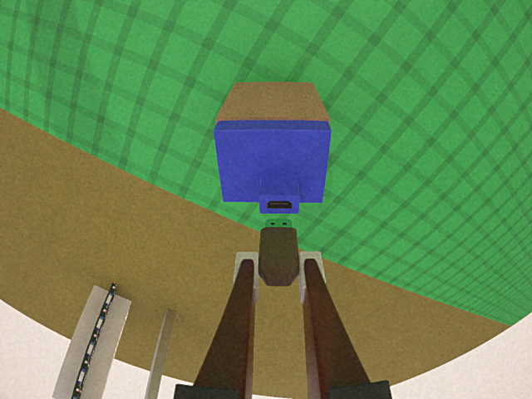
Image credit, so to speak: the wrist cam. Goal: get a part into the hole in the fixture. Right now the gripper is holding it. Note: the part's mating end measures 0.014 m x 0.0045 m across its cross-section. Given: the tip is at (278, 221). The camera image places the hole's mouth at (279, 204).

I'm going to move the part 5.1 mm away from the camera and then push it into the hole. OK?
Yes. It's already straight, so go ahead.
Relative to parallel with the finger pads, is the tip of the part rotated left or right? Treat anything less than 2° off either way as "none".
none
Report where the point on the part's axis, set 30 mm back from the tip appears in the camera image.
(278, 266)
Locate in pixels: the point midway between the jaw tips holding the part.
(278, 260)
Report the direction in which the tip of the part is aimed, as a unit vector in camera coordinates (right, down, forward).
[0.03, -0.63, 0.78]
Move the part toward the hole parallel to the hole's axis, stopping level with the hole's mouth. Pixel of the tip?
(278, 198)
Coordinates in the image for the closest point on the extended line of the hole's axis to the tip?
(279, 228)
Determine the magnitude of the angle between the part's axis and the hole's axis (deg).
0°
